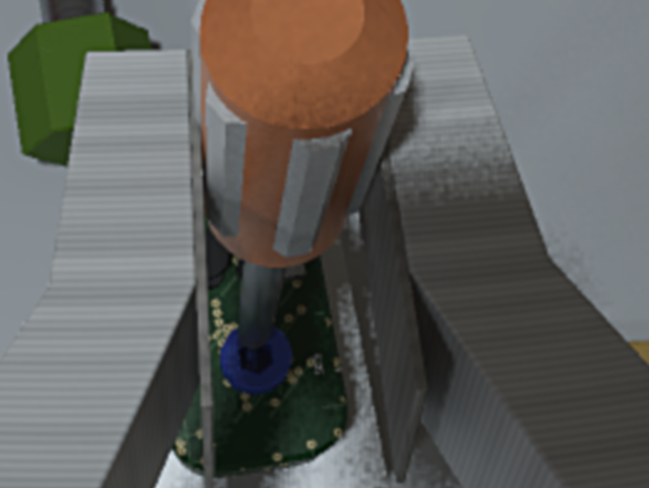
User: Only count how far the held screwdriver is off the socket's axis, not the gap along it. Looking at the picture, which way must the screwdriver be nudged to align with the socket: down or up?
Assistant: Down
